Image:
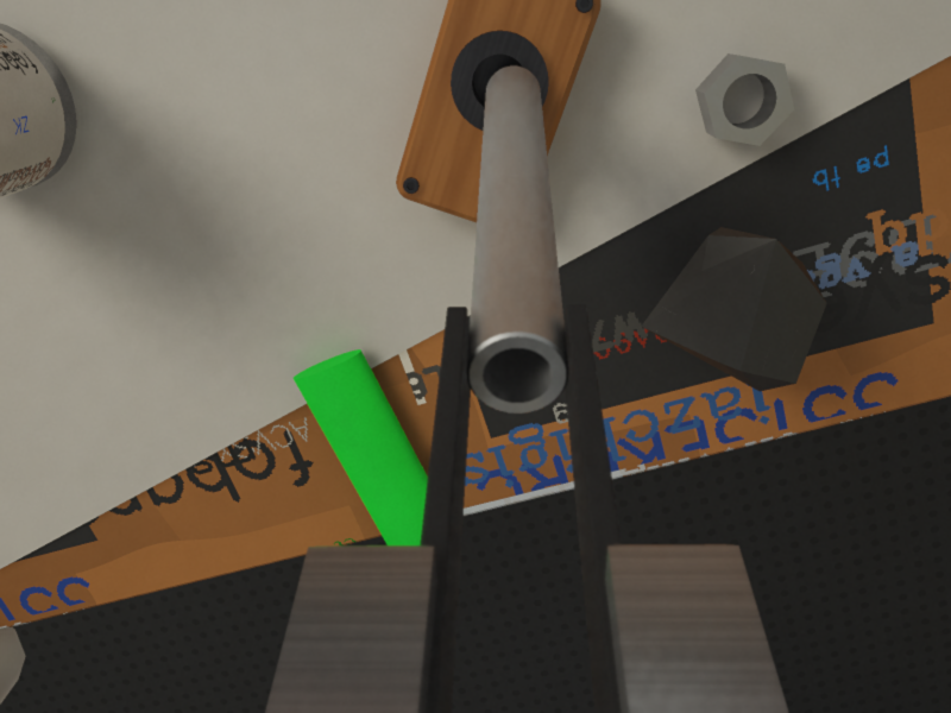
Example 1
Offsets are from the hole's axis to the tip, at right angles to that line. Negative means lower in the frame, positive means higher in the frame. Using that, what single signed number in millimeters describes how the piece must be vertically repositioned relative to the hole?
+2.2 mm

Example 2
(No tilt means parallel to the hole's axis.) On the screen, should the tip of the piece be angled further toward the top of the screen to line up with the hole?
No

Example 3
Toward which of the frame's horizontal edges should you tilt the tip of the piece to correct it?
Toward the bottom edge

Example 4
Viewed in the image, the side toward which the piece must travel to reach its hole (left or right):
Left

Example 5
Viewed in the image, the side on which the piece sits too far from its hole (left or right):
Right

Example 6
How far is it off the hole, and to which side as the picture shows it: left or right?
4.1 mm to the right
